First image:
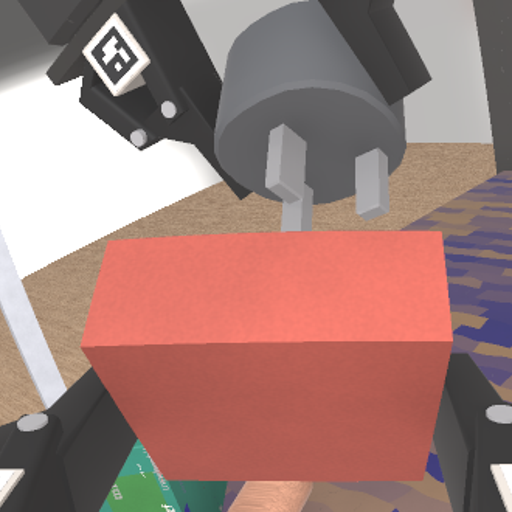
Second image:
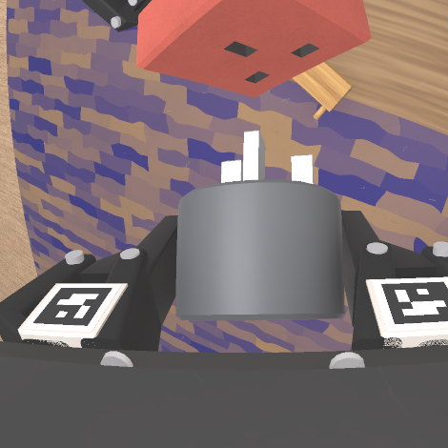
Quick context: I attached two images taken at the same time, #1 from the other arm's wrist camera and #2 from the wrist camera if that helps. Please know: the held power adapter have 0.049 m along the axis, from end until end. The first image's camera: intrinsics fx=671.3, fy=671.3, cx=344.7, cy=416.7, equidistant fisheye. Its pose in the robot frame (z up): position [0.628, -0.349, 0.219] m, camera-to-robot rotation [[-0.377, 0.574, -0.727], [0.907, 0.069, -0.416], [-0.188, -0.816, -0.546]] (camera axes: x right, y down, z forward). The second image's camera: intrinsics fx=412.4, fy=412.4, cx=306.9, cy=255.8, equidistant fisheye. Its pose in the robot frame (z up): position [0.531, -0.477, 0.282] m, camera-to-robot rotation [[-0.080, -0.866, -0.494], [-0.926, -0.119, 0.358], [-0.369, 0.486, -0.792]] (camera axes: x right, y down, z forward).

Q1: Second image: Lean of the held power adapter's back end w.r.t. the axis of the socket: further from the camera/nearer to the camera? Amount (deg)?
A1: nearer, 6°

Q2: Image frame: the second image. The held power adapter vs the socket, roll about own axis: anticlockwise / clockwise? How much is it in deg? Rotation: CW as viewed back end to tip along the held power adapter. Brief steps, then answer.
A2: Across its tip, its midline runs from [214, 151] to [309, 143]
Matched to the socket, that would run from [230, 160] to [296, 131]
So it's rolled about 35° clockwise
Answer: clockwise, 35°

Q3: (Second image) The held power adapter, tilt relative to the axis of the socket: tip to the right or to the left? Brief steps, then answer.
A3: Tip at [260, 146]
30 mm back along its center line: [260, 248]
If it were straight, that would be at [272, 249]
The difference has a component of 11.7 px to the left
At about 3.63 px/mm, that's 11.7 / 3.63 = 3.2 mm
Its back end leans asin(3.2 / 30) = 6° that way, so its tip points to the right
Answer: right
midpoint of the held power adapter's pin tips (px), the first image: [306, 210]
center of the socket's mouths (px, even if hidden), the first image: [293, 329]
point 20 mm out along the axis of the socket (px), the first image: [298, 252]
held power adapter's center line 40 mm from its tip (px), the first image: [312, 86]
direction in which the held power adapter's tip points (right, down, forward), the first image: [-0.01, 0.95, -0.32]
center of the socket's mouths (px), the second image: [258, 56]
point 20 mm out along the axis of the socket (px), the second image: [264, 112]
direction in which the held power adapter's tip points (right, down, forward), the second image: [-0.02, -0.99, 0.16]
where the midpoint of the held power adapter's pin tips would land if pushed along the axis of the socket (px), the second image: [251, 56]
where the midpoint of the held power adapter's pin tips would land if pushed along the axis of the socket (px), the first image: [300, 324]

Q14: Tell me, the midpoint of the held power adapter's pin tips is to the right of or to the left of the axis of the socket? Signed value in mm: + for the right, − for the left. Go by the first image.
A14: 1.1

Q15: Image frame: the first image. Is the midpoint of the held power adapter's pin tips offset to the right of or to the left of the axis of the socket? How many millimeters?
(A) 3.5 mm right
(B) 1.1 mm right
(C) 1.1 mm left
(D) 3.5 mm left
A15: B
